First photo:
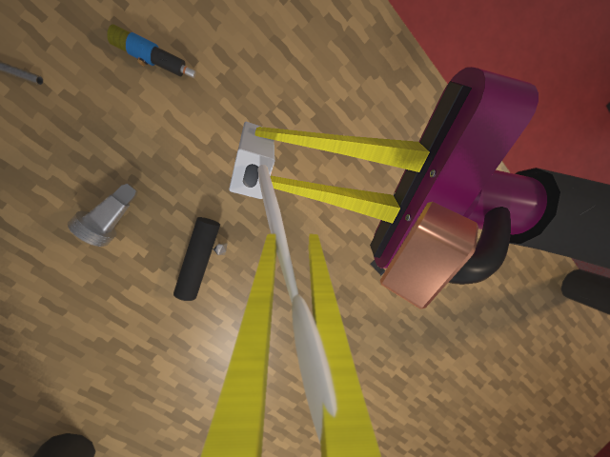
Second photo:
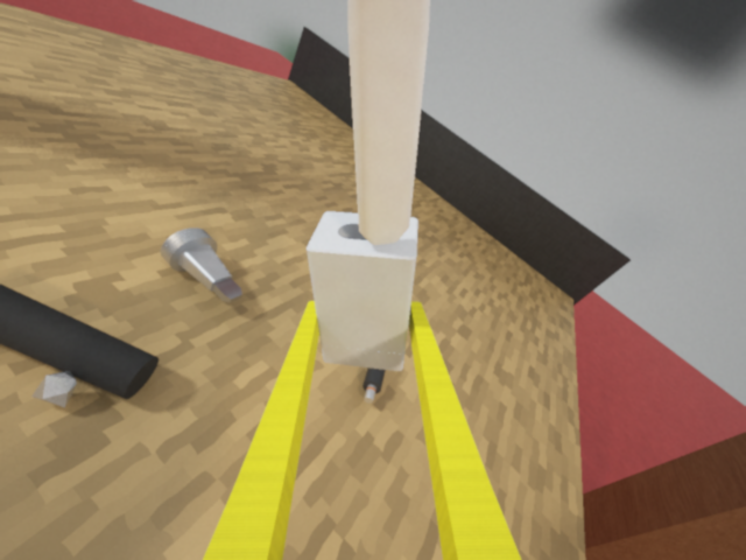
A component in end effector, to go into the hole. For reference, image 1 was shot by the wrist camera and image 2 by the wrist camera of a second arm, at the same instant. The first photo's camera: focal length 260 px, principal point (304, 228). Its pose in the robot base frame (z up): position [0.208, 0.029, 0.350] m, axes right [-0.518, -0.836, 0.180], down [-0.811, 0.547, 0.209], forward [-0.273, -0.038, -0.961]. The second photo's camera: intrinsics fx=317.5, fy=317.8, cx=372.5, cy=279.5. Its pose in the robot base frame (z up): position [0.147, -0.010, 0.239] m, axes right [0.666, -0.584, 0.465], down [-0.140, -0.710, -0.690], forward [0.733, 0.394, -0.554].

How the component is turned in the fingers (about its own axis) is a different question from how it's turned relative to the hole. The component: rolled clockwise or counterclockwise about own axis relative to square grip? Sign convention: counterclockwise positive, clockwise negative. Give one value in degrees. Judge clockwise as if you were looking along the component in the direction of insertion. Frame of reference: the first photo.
0
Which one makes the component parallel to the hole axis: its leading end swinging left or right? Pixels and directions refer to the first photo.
Right
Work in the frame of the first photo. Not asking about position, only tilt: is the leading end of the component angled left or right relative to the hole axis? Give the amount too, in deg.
9° left
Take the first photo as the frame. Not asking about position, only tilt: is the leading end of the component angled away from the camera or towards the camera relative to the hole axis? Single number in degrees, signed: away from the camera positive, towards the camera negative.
-1
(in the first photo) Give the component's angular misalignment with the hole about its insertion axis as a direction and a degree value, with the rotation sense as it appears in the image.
anticlockwise 19 deg
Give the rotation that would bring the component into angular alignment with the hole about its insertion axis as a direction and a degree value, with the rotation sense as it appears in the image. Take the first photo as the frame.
clockwise 19 deg
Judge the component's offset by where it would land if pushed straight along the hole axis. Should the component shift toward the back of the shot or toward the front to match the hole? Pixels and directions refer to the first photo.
Toward the back
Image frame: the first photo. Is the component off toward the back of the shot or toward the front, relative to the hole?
Toward the front
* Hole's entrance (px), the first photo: (251, 176)
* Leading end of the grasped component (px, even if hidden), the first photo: (262, 171)
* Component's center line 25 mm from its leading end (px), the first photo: (269, 197)
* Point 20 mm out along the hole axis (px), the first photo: (249, 195)
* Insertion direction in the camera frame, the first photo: [-0.11, -0.63, 0.77]
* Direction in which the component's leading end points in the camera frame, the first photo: [-0.25, -0.65, 0.71]
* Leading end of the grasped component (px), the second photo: (384, 239)
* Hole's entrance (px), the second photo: (365, 232)
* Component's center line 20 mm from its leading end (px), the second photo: (385, 163)
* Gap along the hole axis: 1.2 mm
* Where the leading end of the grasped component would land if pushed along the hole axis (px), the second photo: (383, 243)
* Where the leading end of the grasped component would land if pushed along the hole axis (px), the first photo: (262, 170)
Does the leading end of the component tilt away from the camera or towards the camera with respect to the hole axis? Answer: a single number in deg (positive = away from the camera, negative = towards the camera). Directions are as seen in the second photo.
9
